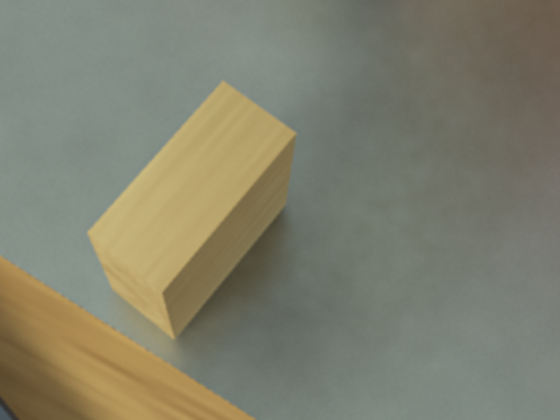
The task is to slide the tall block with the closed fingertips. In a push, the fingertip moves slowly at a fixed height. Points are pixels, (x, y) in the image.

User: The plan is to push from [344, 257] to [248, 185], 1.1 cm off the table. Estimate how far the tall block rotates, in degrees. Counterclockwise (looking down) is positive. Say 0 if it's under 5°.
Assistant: 29
